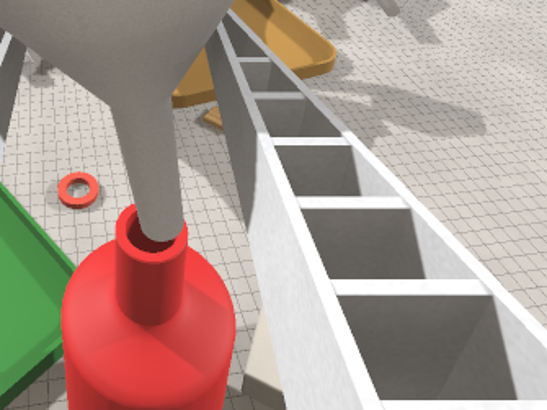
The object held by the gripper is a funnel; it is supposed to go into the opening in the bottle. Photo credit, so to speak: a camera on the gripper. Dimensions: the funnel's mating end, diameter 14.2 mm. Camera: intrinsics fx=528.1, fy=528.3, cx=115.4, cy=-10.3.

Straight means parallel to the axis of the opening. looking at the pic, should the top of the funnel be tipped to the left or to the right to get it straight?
right
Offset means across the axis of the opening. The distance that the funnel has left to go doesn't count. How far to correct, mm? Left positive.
3 mm
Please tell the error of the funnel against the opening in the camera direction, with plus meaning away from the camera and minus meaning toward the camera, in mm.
-14 mm
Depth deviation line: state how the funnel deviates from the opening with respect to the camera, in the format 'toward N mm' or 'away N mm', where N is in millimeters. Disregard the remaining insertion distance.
toward 14 mm
